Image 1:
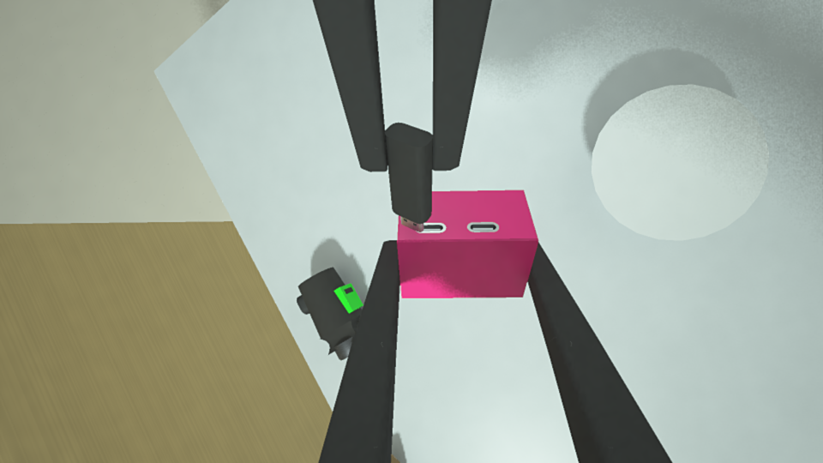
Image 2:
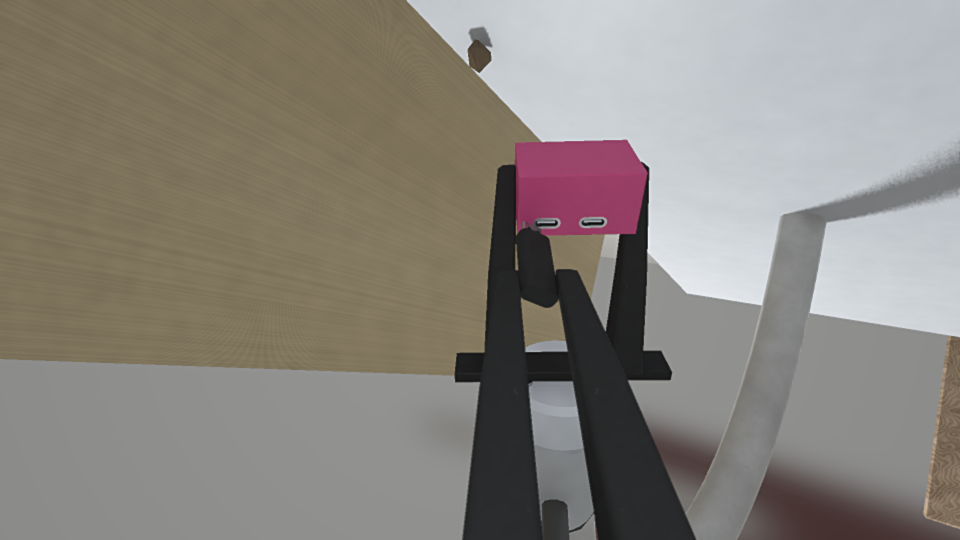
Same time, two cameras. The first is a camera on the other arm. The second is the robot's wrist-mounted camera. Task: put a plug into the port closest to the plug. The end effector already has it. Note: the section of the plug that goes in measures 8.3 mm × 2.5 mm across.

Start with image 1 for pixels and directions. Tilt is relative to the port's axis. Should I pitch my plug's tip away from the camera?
No.
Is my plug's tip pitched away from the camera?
Yes.
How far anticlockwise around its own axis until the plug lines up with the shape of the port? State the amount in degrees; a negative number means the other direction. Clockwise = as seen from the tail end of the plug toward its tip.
31
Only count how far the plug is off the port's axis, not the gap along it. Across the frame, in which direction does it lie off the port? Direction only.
left
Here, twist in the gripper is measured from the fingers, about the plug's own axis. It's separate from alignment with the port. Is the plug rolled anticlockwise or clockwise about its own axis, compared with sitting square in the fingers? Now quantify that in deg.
clockwise, 31°
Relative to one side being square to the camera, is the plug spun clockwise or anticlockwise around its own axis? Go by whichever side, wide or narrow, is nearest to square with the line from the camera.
clockwise
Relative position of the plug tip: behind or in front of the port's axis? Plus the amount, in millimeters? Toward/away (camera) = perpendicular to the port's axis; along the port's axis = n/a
in front, 0.5 mm
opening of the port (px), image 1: [430, 227]
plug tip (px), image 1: [412, 226]
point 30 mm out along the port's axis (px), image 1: [430, 151]
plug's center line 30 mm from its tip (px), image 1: [409, 155]
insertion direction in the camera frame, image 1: [0.03, 0.71, 0.70]
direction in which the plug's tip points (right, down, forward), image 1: [0.03, 0.64, 0.77]
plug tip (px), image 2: [531, 226]
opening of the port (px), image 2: [546, 223]
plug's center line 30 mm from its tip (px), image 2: [537, 281]
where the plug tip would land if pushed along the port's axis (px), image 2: [531, 224]
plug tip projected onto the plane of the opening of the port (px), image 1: [412, 229]
